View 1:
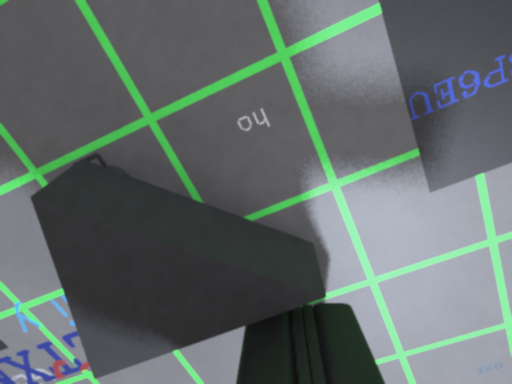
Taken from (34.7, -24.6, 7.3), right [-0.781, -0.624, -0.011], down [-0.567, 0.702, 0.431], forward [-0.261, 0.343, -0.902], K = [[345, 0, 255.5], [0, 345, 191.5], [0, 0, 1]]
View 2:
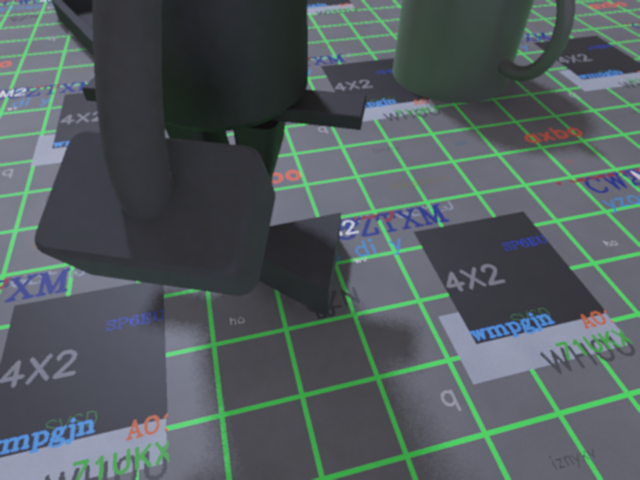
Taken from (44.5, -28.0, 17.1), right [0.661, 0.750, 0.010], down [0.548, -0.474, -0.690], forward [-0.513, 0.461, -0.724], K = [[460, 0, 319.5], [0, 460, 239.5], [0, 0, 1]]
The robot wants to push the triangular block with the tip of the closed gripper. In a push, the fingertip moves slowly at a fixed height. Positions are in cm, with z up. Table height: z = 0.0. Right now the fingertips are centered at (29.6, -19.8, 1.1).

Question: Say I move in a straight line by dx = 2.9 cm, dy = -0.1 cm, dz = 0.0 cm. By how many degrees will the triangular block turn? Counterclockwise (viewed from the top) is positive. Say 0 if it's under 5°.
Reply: 33
